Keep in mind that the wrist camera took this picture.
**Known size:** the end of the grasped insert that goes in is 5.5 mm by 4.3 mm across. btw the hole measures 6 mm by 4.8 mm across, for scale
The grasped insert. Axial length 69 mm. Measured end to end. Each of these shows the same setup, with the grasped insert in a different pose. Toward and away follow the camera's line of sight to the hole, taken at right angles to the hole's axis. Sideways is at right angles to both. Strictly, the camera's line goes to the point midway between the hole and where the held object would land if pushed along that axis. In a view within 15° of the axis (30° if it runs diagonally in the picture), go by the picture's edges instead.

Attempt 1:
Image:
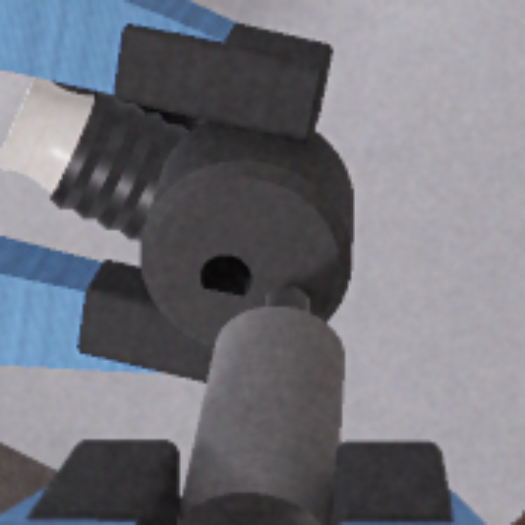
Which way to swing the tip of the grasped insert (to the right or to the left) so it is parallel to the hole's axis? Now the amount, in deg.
1° left
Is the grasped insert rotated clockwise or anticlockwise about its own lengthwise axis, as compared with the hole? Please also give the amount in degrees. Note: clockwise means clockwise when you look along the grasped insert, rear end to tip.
5° anticlockwise
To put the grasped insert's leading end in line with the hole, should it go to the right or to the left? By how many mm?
7.4 mm left
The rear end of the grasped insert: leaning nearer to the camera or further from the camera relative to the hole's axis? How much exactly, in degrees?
1° nearer
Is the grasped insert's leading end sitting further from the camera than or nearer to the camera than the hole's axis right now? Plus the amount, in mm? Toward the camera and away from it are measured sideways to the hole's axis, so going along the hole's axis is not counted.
1.5 mm further

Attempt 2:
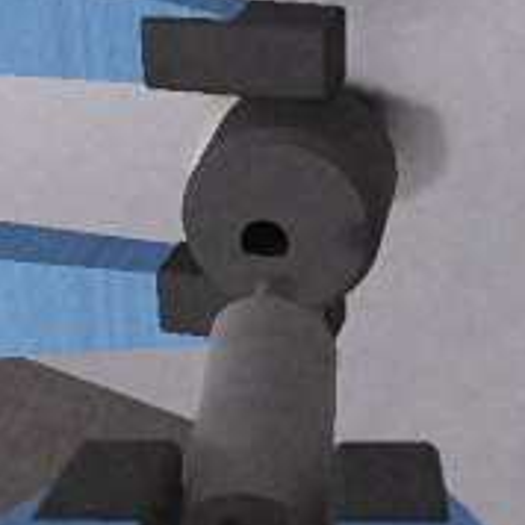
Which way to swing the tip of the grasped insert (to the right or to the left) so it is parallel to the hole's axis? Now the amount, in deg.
7° right
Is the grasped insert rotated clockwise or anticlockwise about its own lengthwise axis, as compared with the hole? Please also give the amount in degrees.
31° clockwise
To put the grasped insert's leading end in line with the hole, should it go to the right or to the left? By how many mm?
4.0 mm left
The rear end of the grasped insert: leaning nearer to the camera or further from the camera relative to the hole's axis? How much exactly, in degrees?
3° nearer

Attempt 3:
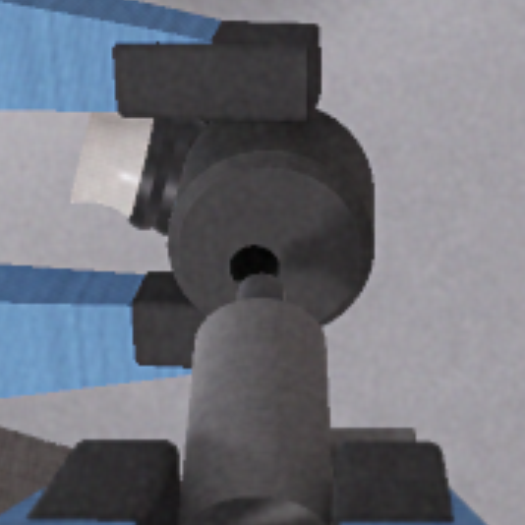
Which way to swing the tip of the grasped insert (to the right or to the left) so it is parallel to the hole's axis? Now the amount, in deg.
3° right
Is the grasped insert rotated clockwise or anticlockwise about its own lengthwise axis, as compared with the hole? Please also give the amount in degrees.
0°
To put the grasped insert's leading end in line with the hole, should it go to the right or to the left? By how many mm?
1.2 mm left
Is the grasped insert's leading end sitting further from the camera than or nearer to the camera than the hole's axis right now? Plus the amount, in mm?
0.2 mm nearer

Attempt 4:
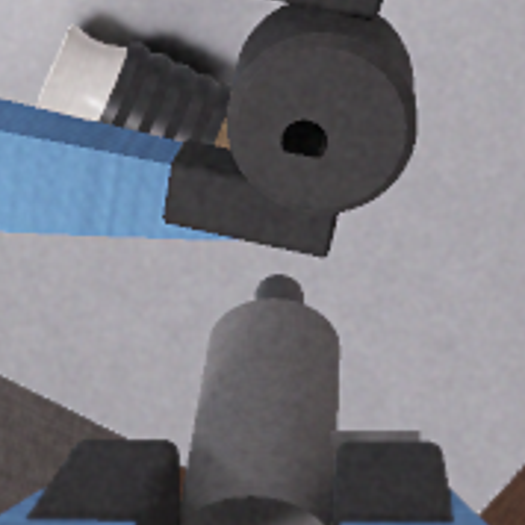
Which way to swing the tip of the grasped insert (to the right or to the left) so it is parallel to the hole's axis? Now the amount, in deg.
0°
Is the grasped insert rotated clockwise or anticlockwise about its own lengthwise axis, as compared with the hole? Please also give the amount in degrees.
11° anticlockwise
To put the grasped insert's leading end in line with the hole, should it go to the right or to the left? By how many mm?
1.3 mm right
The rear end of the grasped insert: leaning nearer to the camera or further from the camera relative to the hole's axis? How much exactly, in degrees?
1° further
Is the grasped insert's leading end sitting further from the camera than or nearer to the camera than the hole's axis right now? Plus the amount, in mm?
7.7 mm further

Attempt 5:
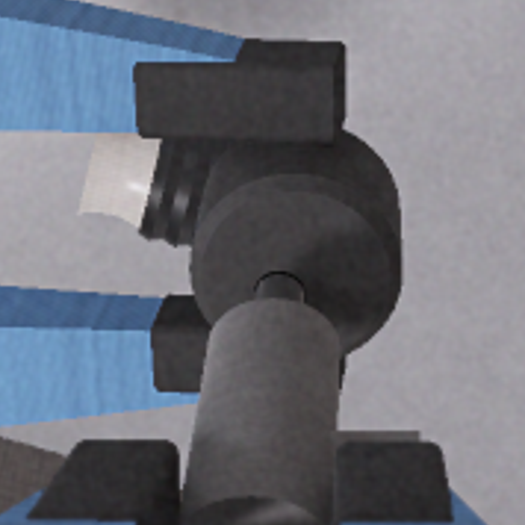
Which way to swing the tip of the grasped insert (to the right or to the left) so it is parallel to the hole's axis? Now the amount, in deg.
0°
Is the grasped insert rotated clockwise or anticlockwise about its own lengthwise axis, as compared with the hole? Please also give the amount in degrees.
0°
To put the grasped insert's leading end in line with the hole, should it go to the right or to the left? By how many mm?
0.0 mm
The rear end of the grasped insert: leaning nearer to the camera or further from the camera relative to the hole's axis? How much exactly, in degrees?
0°
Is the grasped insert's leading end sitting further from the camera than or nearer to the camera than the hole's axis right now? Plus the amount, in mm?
0.0 mm

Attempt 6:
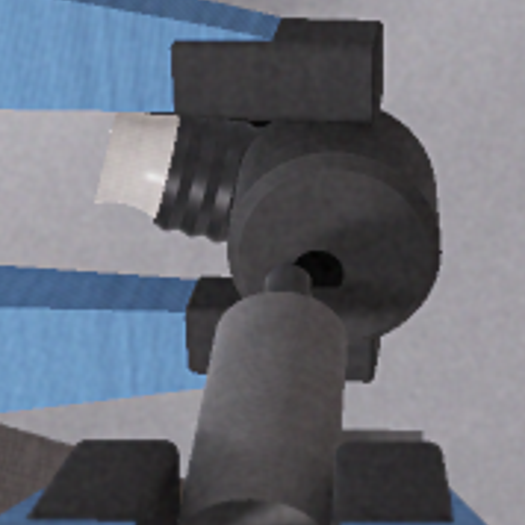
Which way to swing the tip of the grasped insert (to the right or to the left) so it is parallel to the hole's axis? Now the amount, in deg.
1° left
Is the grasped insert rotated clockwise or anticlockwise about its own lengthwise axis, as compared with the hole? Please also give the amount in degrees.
0°
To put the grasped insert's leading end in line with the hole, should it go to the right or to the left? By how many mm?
3.2 mm right
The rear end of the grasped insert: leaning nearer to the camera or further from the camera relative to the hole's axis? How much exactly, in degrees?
2° further
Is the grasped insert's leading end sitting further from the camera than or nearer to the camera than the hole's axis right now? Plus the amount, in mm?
1.3 mm further

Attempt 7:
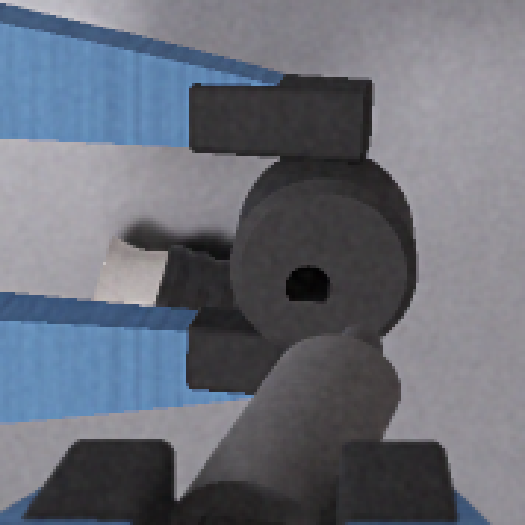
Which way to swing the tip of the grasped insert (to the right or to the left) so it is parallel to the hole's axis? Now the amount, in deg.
12° left
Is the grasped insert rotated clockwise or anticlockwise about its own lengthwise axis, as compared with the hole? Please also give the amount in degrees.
2° anticlockwise
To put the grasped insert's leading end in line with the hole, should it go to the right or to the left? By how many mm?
6.5 mm left
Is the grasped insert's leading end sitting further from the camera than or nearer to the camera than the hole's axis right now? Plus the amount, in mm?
1.6 mm nearer

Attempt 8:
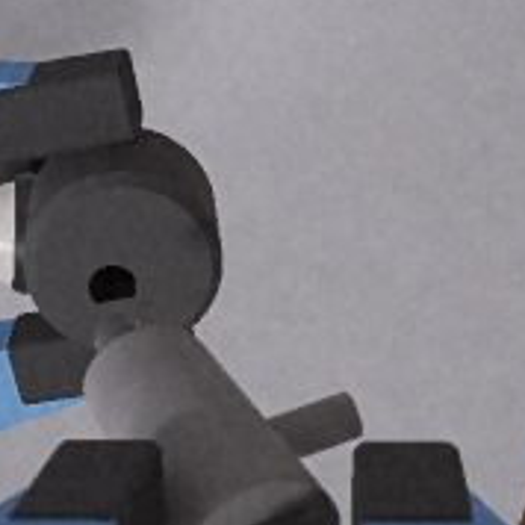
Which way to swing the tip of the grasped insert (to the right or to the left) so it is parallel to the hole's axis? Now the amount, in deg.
15° right
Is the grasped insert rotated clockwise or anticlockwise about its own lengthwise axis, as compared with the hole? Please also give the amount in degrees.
0°
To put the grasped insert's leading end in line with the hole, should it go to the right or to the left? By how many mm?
0.4 mm left
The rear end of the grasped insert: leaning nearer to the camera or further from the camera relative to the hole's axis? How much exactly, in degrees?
4° nearer
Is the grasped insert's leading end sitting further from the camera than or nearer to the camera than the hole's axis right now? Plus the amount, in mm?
1.8 mm nearer
